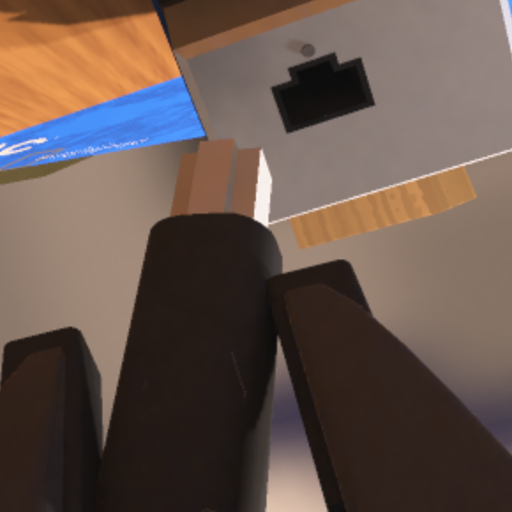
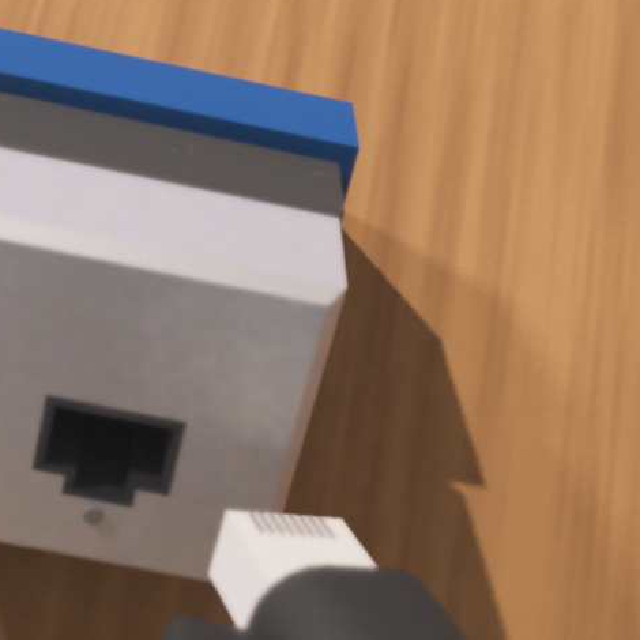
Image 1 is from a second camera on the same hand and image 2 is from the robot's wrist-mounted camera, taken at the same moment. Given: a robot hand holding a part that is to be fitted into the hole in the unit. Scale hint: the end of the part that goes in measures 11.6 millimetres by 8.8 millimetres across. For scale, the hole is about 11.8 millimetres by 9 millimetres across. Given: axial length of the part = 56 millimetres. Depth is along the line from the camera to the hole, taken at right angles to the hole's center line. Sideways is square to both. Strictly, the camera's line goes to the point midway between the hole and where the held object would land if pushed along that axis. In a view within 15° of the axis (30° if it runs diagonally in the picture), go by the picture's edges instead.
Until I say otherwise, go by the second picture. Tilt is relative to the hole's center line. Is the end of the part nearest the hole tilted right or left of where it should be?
left
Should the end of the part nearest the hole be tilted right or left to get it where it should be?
right
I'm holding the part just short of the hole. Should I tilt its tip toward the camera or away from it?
Toward the camera.
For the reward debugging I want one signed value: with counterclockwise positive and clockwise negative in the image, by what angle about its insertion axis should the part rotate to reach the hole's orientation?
3°
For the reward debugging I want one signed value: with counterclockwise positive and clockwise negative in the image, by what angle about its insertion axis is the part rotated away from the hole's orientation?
-3°
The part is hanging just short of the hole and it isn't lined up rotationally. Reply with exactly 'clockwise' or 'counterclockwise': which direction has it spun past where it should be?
clockwise
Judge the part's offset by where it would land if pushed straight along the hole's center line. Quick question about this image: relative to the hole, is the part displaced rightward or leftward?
It's displaced rightward.
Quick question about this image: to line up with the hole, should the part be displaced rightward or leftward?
It should be displaced leftward.
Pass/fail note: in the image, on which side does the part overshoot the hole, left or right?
Right
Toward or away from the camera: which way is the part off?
Away from the camera
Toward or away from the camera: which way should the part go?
Toward the camera
